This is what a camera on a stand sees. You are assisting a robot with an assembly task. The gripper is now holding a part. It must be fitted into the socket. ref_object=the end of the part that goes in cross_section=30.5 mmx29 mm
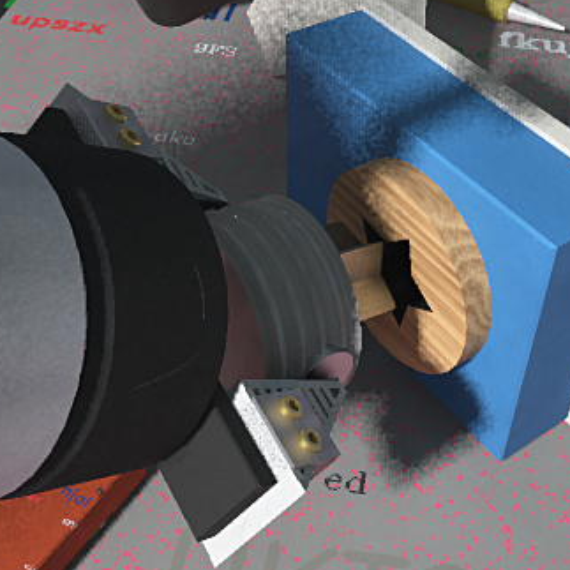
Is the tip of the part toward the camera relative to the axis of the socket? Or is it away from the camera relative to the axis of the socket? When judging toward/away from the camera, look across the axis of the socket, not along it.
Away

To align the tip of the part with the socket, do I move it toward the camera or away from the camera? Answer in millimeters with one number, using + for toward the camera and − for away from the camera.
+3.4

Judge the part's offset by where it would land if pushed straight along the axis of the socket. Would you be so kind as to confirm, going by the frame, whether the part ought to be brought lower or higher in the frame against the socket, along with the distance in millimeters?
Lower, 3.8 mm

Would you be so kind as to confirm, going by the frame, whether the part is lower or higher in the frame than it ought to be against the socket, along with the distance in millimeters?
Higher, 3.8 mm

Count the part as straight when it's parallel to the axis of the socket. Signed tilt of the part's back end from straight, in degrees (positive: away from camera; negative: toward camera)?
-8°

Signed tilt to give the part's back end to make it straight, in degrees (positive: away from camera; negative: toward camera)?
+8°

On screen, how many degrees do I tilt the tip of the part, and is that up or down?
6°, up
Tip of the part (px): [363, 272]
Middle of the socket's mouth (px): [391, 273]
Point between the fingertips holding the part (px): [264, 304]
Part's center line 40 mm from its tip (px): [241, 312]
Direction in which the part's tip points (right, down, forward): [0.78, -0.25, 0.57]
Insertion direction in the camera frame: [0.80, -0.38, 0.47]
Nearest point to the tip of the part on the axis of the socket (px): [374, 282]
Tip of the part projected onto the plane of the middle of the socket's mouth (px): [380, 264]
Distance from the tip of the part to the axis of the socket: 5.1 mm
